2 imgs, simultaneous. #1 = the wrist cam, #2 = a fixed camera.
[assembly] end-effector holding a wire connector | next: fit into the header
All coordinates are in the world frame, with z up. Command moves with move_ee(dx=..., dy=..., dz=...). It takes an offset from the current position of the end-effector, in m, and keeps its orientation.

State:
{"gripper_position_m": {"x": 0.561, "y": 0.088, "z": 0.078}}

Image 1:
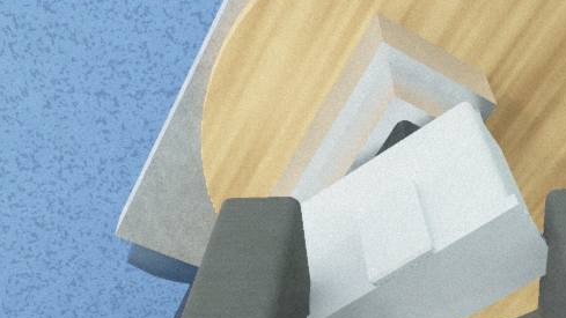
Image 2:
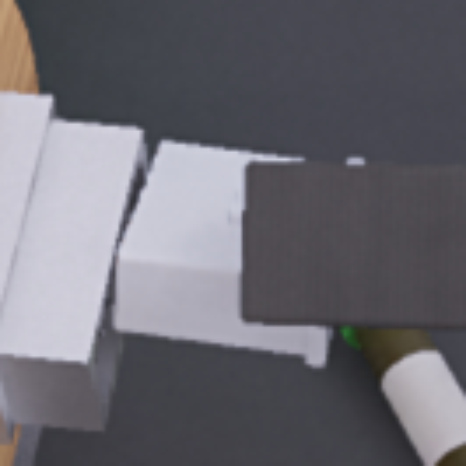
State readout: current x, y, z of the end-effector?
{"x": 0.561, "y": 0.088, "z": 0.078}
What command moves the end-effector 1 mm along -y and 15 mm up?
move_ee(dx=0.000, dy=-0.001, dz=0.015)
